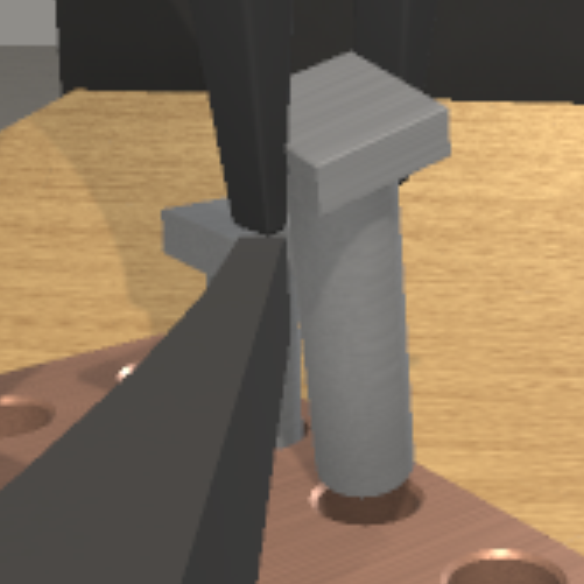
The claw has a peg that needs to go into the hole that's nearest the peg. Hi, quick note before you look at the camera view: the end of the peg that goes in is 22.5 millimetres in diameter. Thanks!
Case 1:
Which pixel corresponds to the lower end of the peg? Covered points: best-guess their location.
(365, 461)

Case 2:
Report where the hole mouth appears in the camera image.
(367, 497)

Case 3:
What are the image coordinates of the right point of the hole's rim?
(418, 497)

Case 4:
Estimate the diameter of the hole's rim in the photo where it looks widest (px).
103 px

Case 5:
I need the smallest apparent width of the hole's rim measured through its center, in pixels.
48 px

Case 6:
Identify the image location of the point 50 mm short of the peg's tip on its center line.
(350, 287)

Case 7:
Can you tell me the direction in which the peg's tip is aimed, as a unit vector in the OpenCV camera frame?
[0.04, 0.82, 0.57]

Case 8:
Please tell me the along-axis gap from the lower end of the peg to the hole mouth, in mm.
7 mm

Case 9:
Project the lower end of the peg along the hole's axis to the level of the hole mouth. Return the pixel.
(365, 489)

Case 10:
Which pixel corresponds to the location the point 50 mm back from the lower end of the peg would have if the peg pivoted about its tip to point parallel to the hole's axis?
(363, 252)

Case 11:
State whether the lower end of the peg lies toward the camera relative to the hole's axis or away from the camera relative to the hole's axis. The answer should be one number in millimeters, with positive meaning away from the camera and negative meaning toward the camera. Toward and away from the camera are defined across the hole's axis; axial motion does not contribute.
4

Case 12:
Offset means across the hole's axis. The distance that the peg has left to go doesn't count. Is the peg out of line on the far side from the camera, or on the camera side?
On the far side from the camera, 4 mm.

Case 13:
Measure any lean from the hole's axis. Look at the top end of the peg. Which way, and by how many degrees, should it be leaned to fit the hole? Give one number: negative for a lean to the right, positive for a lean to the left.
-3°

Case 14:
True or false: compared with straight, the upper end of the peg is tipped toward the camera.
True

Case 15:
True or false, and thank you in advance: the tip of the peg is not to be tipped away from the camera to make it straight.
True
